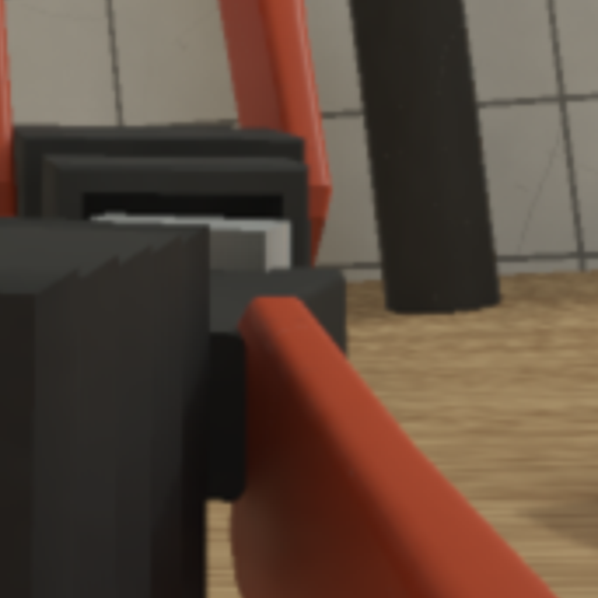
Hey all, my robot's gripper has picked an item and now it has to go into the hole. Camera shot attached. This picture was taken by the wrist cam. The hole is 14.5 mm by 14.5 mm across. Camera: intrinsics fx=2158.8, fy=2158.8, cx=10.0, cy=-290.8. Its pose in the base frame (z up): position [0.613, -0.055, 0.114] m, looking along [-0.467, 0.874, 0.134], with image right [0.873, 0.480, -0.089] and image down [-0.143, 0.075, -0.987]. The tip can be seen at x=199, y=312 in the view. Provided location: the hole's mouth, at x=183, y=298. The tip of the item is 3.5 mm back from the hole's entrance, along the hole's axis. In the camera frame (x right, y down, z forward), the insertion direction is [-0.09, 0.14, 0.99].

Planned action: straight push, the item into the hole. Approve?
Not yet. Swing the item's rear end 21.0° right, pivoting on its tip. Then push it straight in.
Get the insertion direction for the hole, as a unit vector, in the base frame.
[-0.56, 0.83, 0.00]
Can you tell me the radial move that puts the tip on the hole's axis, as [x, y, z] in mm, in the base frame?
[-0.4, -0.3, 0.6]
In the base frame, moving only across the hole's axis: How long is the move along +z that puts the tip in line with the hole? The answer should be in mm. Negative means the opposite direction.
+0.6
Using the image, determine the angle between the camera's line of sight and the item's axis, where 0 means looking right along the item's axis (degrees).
12.5
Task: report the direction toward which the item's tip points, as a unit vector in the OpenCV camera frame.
[0.28, 0.16, 0.95]
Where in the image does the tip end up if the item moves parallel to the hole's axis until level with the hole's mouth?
x=190, y=305
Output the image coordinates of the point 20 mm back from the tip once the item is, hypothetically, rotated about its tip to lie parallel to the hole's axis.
x=257, y=358
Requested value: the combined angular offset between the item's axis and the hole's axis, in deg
21.1
